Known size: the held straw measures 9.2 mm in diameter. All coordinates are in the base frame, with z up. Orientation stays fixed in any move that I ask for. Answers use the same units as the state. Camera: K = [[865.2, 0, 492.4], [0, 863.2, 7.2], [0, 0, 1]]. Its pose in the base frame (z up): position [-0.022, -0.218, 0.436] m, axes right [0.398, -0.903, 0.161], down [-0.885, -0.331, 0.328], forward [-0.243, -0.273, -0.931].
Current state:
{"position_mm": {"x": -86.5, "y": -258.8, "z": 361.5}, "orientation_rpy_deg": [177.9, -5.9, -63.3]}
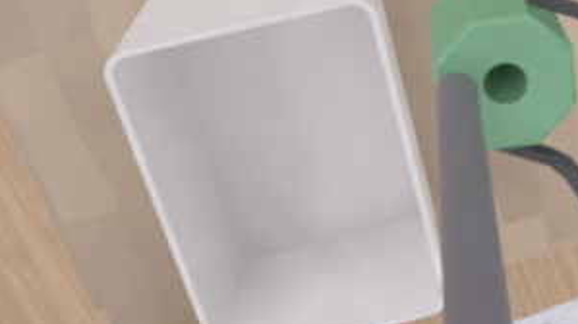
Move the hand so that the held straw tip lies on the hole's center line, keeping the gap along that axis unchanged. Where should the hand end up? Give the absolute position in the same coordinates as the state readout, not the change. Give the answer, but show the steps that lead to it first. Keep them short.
Now at {"x": -86.5, "y": -258.8, "z": 361.5}
Move by {"x": 4.7, "y": -9.8, "z": 0.8}
x: -86.5 + 4.7 = -81.8
y: -258.8 - 9.8 = -268.6
z: 361.5 + 0.8 = 362.3
So: {"x": -81.8, "y": -268.6, "z": 362.3}
